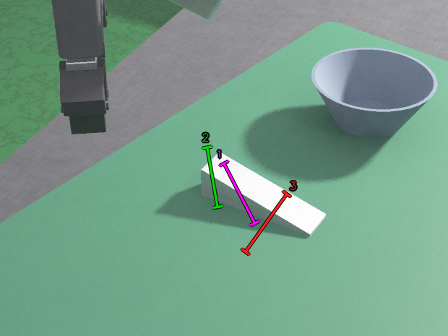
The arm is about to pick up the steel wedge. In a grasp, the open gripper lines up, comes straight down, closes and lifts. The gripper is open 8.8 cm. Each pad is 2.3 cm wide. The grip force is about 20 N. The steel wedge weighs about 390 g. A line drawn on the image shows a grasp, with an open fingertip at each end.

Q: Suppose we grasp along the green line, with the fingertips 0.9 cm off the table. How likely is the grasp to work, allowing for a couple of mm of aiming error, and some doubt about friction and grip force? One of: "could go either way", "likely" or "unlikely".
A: unlikely
